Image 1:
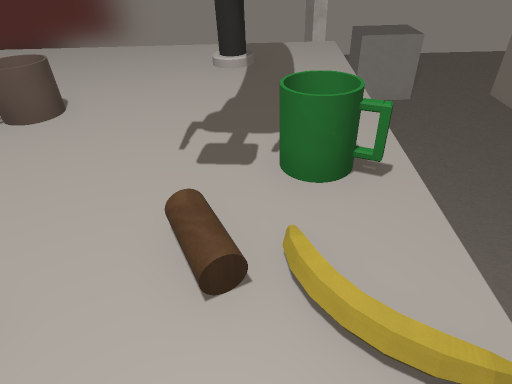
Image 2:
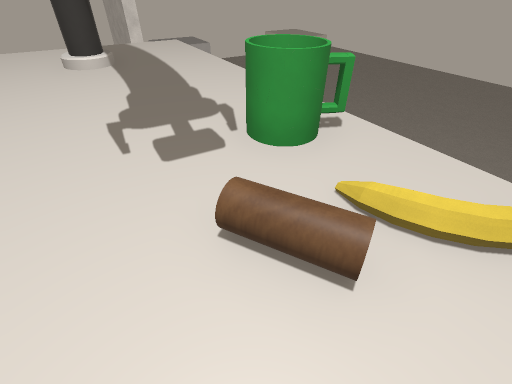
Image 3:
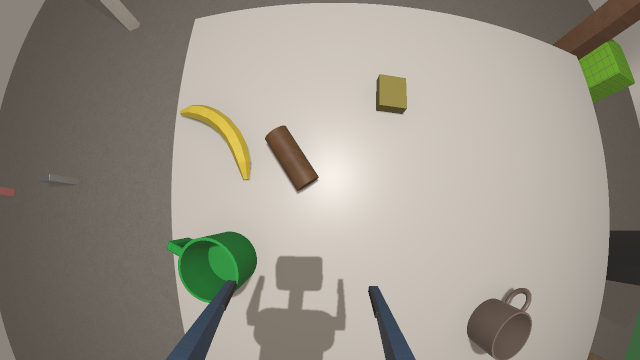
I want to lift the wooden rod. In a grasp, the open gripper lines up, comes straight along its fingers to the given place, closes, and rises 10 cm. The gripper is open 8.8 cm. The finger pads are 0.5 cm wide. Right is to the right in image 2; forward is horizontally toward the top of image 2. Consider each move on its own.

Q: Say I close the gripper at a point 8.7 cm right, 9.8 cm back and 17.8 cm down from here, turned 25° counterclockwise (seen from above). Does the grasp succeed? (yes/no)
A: yes

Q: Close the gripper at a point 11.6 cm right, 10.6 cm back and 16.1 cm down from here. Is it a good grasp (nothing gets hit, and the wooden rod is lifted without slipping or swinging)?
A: No

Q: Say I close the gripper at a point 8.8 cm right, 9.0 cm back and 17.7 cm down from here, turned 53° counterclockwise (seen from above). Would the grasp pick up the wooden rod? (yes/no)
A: yes
